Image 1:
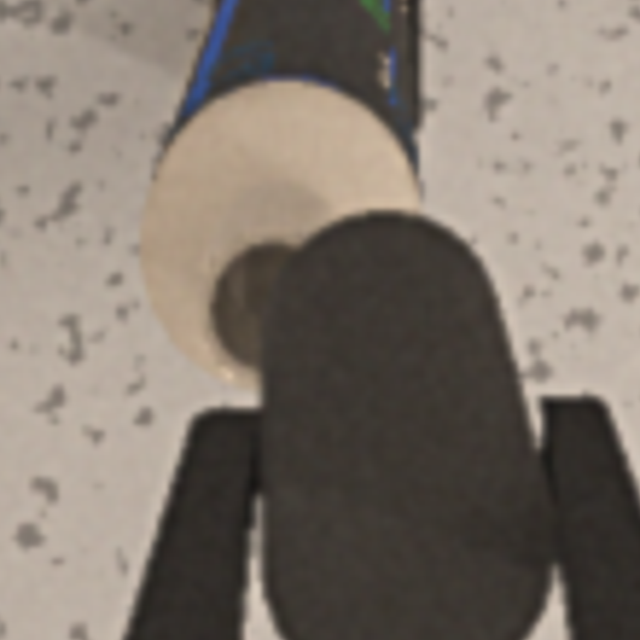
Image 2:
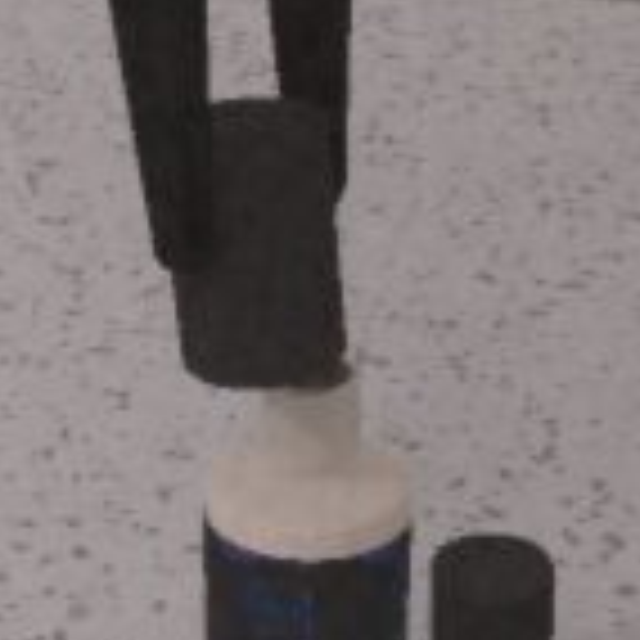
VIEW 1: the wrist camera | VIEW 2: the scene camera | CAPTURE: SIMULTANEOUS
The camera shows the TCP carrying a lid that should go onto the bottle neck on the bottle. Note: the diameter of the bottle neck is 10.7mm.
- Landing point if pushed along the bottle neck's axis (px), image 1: [381, 304]
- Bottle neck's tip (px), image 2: [310, 371]
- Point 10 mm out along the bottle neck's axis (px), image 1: [263, 366]
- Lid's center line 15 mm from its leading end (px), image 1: [397, 455]

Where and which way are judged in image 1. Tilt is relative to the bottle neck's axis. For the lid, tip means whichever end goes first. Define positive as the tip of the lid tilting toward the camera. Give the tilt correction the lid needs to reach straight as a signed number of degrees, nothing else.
-4

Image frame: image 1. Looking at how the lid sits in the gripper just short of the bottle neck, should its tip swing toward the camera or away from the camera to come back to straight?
Its tip should swing 4° away from the camera.
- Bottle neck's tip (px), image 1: [272, 307]
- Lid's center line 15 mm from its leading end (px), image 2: [250, 215]
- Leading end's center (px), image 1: [381, 333]
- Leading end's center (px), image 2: [264, 353]

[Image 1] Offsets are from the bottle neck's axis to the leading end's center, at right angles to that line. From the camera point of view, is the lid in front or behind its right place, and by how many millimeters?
In front, 1 mm

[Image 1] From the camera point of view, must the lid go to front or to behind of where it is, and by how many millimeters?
To behind, 1 mm
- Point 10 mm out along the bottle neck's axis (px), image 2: [312, 283]

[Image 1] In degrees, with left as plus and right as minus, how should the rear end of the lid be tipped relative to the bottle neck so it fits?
+4°

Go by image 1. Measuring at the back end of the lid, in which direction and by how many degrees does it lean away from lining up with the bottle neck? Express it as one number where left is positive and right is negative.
-4°
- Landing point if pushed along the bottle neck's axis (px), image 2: [264, 397]

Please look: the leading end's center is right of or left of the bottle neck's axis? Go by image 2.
Left
